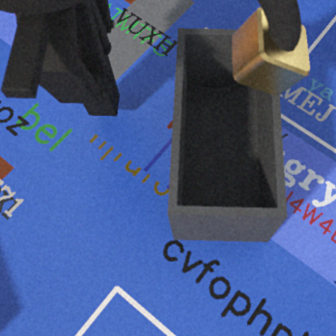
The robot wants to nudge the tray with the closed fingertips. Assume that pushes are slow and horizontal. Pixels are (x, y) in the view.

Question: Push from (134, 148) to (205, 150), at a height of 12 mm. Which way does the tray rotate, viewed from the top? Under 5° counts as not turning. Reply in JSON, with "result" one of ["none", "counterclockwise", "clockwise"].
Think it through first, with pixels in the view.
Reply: In the view, it goes mostly right.
The center of mass is at (223, 140). Projected to the push's height, it's at (222, 148).
The push's line passes through the center of mass.
Pushing right, through the center of mass, slides it with almost no turn.
Answer: {"result": "none"}
